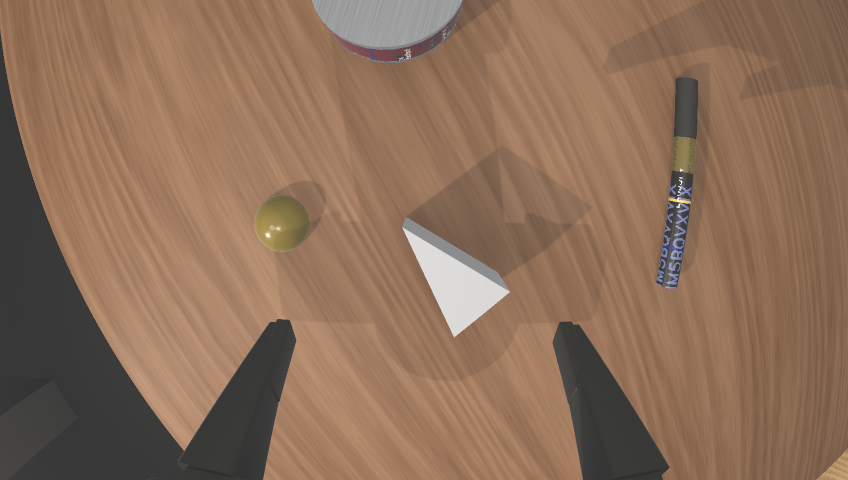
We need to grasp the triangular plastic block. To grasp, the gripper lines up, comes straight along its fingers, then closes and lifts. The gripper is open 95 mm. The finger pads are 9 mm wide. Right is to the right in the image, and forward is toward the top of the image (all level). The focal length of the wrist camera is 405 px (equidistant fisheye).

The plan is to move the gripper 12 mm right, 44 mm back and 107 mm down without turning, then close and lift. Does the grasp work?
No
